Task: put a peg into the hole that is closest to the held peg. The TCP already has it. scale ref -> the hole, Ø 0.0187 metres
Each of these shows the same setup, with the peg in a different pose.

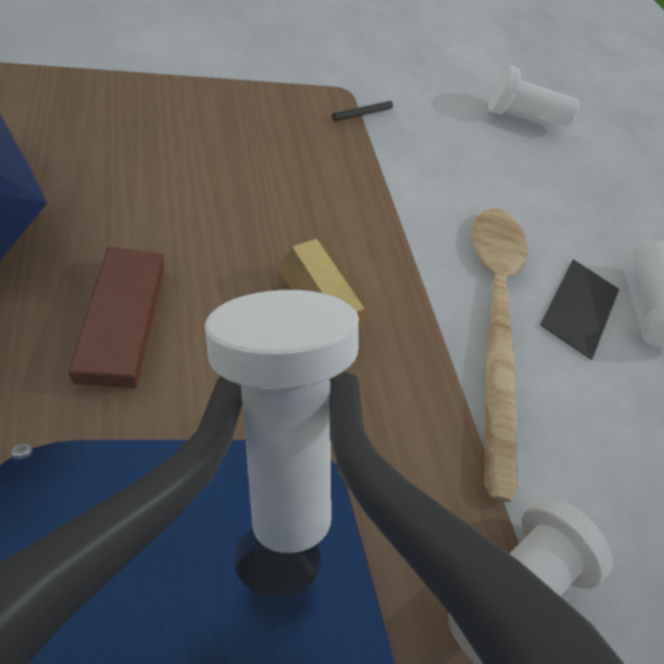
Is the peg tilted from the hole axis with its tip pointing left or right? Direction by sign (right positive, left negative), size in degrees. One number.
8
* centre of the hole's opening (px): (278, 556)
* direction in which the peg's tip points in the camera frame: [0.00, 0.93, 0.36]

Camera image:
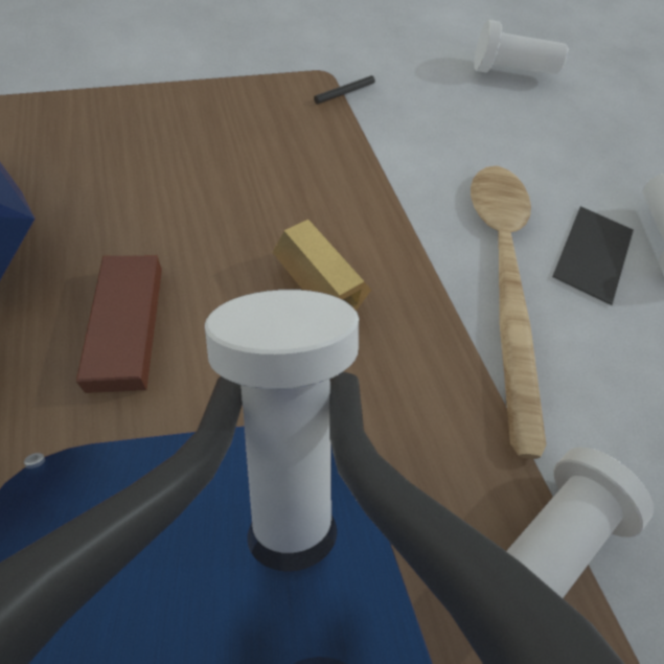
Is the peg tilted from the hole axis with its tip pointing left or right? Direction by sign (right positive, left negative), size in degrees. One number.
0
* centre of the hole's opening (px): (292, 532)
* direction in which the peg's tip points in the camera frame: [0.00, 0.93, 0.36]

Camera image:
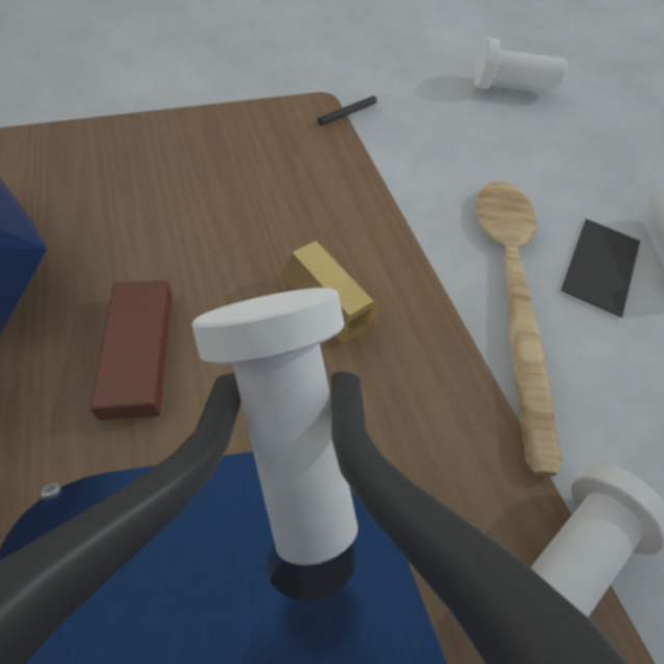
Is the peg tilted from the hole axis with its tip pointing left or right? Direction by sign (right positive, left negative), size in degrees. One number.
8
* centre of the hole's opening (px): (311, 559)
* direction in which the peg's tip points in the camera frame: [0.19, 0.97, 0.14]

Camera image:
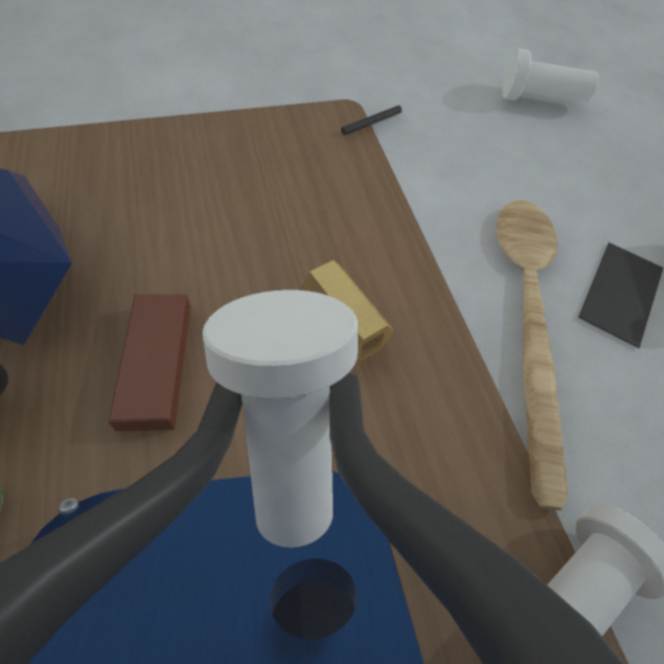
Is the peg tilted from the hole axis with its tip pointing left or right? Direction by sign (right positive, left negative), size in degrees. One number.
1
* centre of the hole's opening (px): (313, 595)
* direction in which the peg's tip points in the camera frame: [0.01, 0.91, 0.42]

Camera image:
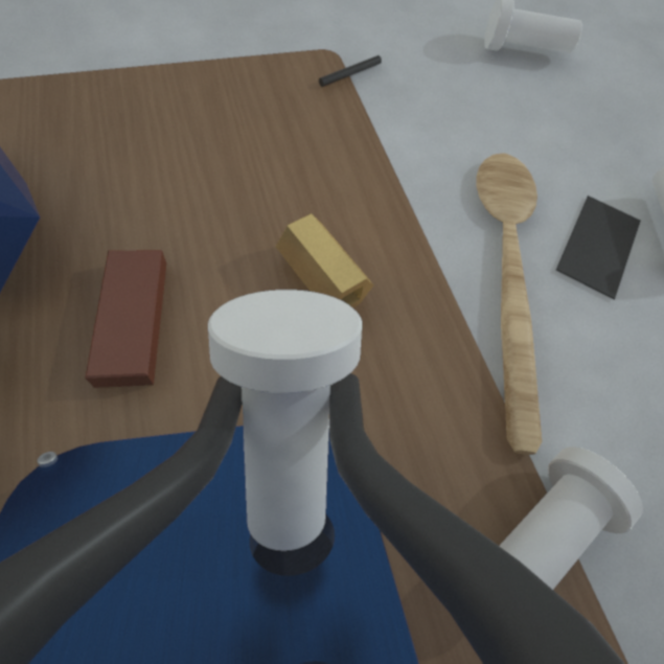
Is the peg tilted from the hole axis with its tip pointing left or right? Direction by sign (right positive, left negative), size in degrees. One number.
-3
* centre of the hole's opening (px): (292, 536)
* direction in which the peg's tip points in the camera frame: [-0.04, 0.92, 0.39]
